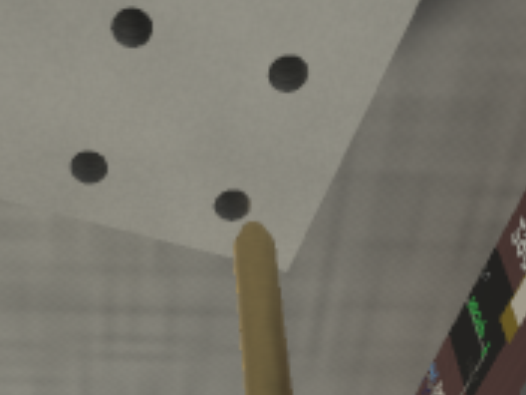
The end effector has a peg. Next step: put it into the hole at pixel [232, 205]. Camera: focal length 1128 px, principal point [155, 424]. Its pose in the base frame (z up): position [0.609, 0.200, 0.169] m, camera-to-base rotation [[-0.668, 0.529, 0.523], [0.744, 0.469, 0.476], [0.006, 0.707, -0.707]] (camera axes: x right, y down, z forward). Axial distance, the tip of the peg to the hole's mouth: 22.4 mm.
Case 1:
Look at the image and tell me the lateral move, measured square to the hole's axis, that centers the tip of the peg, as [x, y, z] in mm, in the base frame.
[9.0, 6.9, 0.0]
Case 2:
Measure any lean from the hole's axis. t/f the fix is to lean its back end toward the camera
true
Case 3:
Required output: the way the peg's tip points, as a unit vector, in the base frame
[-0.04, -0.03, -1.00]
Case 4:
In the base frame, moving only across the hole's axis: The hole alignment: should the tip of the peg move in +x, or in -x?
+x
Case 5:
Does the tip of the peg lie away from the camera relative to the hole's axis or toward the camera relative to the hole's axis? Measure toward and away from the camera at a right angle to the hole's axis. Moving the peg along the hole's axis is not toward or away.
toward
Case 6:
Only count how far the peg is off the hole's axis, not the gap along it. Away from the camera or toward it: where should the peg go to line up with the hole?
Away from it
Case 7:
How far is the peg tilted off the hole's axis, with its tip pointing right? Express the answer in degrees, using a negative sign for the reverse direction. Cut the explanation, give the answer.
1
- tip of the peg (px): [252, 230]
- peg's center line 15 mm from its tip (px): [260, 310]
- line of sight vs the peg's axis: 38°
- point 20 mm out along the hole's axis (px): [240, 289]
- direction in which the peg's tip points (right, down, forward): [0.00, -0.74, 0.67]
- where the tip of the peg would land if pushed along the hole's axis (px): [242, 137]
